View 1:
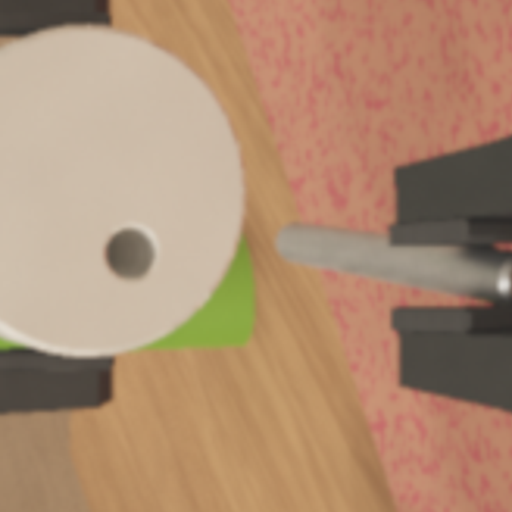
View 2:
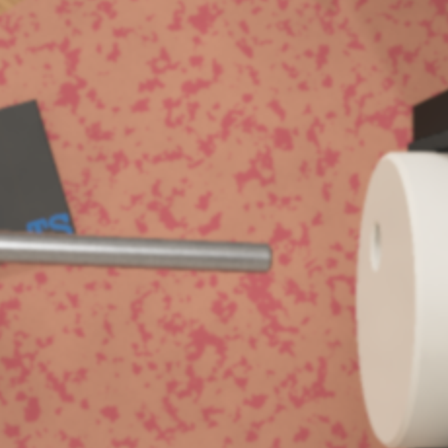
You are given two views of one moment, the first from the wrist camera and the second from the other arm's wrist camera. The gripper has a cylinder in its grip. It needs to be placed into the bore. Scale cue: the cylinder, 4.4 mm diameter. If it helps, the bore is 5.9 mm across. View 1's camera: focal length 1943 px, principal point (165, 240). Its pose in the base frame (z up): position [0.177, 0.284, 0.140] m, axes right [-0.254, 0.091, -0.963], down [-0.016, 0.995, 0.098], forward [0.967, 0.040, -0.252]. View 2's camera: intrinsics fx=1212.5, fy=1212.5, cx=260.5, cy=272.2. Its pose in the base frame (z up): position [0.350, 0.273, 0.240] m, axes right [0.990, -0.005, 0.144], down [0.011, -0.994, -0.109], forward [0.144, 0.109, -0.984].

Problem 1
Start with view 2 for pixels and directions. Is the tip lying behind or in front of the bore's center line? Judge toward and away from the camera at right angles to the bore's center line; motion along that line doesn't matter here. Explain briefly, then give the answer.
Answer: View 2: tip at (270, 258), bore at (375, 246)
View 1: tip at (294, 242), bore at (131, 253)
Let g be the gap along the axis, d the offset away from view 2's camera, and s the offset downward in view 2
s ≈ 1.8 mm
In view 2 it looks 14.6 mm out along the axis: 0.98 g + 0.2 d = 14.6
In view 1 it looks 17.4 mm out along the axis: 0.28 g + 0.96 d - 0.04 s = 17.4
Solving: g = 11.9 mm, d = 14.7 mm
Final answer: Behind
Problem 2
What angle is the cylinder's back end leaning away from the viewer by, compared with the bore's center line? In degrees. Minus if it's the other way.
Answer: -6
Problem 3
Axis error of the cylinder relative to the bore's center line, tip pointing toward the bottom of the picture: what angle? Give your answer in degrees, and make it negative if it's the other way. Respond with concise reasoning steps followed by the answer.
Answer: Tip at (270, 258)
30 mm back along its center line: (51, 249)
If it were straight, that would be at (52, 256)
The difference has a component of 7.4 px toward the top of the picture
At about 7.39 px/mm, that's 7.4 / 7.39 = 1.0 mm
Its back end leans asin(1.0 / 30) = 2° that way, so its tip points toward the bottom of the picture
Final answer: +2
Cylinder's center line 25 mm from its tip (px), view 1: (363, 253)
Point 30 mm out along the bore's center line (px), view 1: (217, 258)
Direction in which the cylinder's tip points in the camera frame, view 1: [-0.19, -0.04, 0.98]
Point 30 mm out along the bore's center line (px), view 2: (140, 243)
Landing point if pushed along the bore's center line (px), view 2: (354, 259)
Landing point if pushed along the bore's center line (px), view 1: (257, 240)
